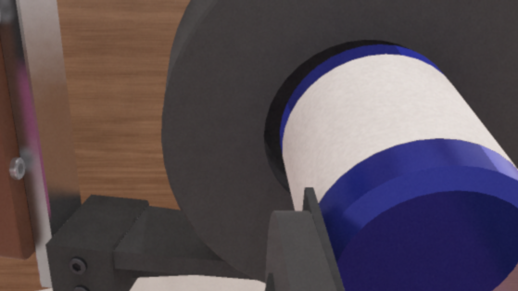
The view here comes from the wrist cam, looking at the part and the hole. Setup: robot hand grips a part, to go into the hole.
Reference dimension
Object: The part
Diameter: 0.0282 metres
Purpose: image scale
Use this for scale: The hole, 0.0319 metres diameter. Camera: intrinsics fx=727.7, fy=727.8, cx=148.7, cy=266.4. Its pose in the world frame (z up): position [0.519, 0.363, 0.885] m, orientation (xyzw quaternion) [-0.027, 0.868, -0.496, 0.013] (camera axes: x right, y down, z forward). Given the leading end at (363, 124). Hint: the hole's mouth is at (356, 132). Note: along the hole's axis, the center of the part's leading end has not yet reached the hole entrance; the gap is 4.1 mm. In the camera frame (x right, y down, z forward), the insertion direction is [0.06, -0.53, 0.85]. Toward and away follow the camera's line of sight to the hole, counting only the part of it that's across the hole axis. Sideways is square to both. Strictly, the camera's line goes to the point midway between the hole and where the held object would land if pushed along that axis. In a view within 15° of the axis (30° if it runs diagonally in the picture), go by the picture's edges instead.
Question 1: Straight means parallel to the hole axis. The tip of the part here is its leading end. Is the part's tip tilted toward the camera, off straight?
Yes.
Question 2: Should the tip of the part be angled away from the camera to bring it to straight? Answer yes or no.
yes
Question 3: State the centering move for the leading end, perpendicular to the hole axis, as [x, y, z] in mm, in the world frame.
[0.1, -0.1, -3.1]
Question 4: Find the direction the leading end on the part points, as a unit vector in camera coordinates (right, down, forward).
[0.04, -0.58, 0.81]
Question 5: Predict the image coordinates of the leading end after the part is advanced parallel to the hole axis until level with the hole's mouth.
(359, 115)
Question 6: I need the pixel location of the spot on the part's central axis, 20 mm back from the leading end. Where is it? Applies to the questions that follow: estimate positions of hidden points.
(390, 182)
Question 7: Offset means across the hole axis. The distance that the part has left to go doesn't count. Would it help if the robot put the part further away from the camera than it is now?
Yes
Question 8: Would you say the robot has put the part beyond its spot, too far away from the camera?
No
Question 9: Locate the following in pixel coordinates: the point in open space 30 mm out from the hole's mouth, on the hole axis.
(395, 212)
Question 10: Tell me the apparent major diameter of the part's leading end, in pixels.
153
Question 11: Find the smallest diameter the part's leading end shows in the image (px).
128
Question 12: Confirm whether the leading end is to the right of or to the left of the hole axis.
right
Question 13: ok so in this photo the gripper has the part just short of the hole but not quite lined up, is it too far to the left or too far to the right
too far to the right
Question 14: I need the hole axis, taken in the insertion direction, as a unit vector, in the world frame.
[0.00, -1.00, 0.02]
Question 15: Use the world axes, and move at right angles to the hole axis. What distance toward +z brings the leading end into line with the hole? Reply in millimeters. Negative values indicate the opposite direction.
-3
